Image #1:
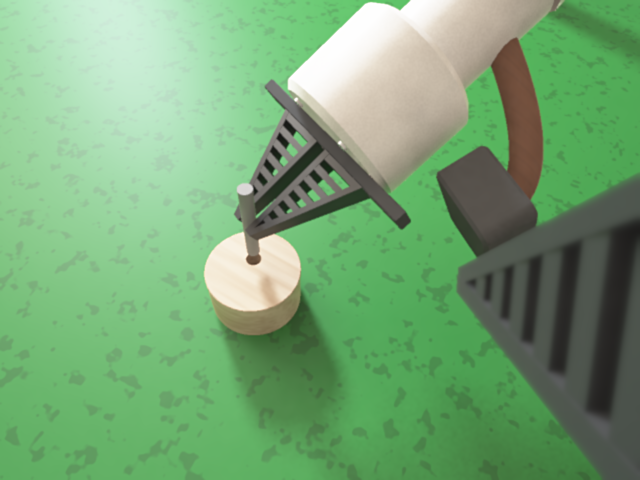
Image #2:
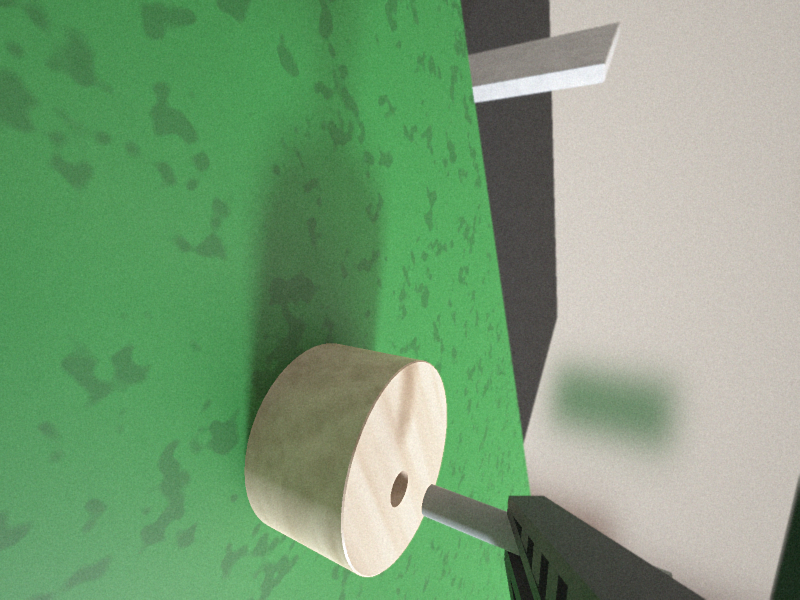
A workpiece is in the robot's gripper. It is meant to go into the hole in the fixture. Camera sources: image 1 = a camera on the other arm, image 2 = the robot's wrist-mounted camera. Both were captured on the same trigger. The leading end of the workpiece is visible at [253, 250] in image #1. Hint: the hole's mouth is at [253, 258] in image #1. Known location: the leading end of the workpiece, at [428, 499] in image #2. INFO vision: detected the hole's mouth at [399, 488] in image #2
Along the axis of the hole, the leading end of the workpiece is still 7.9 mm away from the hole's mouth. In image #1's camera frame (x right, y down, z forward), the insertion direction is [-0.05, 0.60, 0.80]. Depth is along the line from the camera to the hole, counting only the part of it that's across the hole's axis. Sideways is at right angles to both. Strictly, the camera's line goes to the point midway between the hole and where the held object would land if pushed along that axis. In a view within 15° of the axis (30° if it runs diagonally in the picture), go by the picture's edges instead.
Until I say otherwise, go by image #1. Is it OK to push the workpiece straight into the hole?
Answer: Yes. It's lined up and straight, so push it straight in.
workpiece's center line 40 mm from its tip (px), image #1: [246, 199]
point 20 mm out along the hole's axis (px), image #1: [250, 236]
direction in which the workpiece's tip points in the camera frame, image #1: [-0.04, 0.60, 0.80]
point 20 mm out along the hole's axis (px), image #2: [478, 519]
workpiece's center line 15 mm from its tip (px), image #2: [491, 524]
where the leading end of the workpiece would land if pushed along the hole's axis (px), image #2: [398, 488]
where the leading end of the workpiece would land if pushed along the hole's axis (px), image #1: [254, 258]
